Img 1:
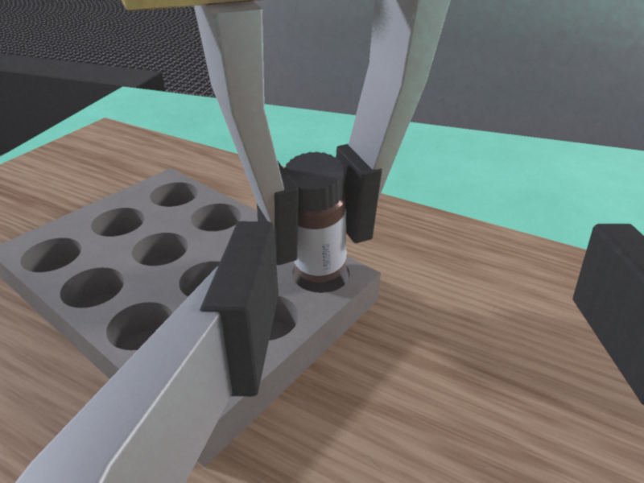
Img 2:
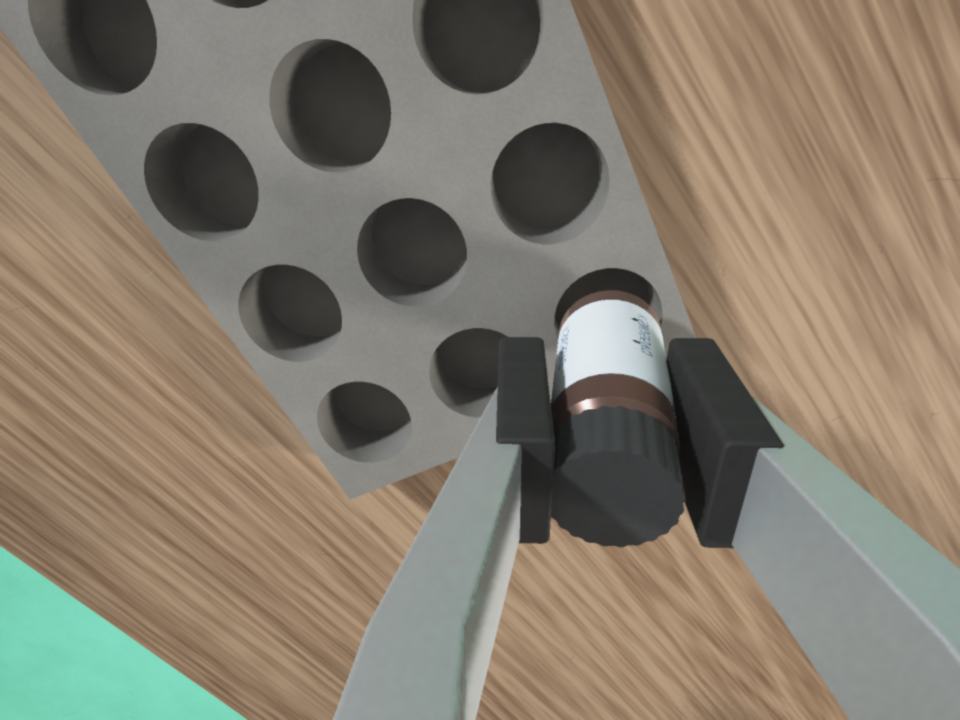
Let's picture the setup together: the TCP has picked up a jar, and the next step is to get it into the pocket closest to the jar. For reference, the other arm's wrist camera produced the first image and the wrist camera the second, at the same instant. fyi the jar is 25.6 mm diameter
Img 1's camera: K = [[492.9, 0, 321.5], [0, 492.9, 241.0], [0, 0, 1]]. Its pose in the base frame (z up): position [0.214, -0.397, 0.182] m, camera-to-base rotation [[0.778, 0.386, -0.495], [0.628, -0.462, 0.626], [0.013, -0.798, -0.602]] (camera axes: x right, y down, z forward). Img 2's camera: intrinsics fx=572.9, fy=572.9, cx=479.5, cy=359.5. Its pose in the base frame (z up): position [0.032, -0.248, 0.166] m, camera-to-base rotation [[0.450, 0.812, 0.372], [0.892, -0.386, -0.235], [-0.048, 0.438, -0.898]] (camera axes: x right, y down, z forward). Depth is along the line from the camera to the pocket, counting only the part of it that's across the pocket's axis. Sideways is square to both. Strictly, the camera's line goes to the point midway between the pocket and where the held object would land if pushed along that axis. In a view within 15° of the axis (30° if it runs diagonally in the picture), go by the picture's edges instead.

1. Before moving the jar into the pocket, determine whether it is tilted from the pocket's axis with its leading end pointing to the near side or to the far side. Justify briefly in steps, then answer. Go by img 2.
Leading end at (609, 331)
50 mm back along its center line: (612, 464)
If it were straight, that would be at (651, 437)
The difference has a component of 15.3 px to the far side
At about 4.43 px/mm, that's 15.3 / 4.43 = 3.5 mm
Its back end leans asin(3.5 / 50) = 4° that way, so its leading end points to the near side
Answer: Near side
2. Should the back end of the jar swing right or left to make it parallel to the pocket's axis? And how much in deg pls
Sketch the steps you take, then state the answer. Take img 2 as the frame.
Leading end at (609, 331)
50 mm back along its center line: (612, 464)
If it were straight, that would be at (651, 437)
The difference has a component of 46.8 px left
At about 5.43 px/mm, that's 46.8 / 5.43 = 8.6 mm
Its back end leans asin(8.6 / 50) = 10° that way, so its leading end points right
Answer: Right, 10°
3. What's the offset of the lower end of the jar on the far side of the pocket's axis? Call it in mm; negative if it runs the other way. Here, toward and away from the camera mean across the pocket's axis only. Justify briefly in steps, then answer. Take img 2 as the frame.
Img 2: leading end at (609, 331), pocket at (607, 319)
Img 1: leading end at (320, 264), pocket at (320, 273)
Let g be the gap along the axis, d the offset away from img 2's camera, and s the offset to the right in img 2
s ≈ -0.8 mm
In img 2 it looks 2.9 mm out along the axis: 0.4 g + 0.91 d + 0.01 s = 2.9
In img 1 it looks 4.3 mm out along the axis: 0.76 g - 0.42 d + 0.5 s = 4.3
Solving: g = 6.4 mm, d = 0.4 mm
Answer: 0.4
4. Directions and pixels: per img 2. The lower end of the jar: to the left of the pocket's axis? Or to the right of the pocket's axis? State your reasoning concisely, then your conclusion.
Leading end at (609, 331), pocket at (607, 319)
Gap along the axis ≈ 6.4 mm
Pushed straight in, it lands at (605, 321)
Its miss has a component of 3.0 px left
Scale that way ≈ 3.78 px/mm
Offset = 3.0 / 3.78 = 0.8 mm
Answer: Left
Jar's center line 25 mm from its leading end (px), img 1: (317, 229)
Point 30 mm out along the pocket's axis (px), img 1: (321, 224)
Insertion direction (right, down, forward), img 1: [-0.01, 0.80, 0.60]
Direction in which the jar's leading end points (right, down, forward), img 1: [0.05, 0.68, 0.73]
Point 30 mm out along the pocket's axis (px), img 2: (628, 369)
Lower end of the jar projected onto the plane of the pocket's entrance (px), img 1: (320, 274)
